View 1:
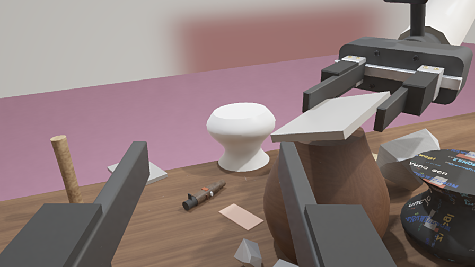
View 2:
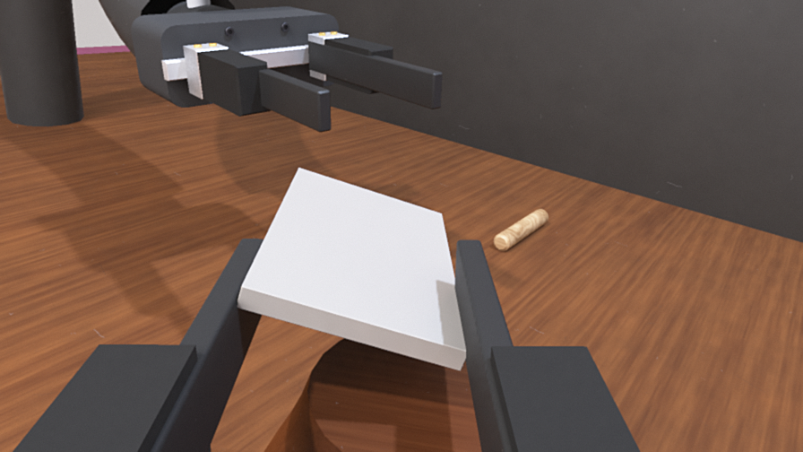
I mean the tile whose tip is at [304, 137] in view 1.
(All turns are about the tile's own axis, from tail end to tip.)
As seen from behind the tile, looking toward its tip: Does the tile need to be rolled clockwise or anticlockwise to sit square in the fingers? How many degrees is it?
18.6° anticlockwise

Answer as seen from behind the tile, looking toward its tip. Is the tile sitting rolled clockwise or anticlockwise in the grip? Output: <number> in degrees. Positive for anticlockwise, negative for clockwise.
-18.6

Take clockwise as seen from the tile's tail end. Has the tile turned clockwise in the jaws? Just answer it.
Yes

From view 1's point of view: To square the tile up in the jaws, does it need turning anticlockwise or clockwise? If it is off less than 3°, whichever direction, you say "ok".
Clockwise
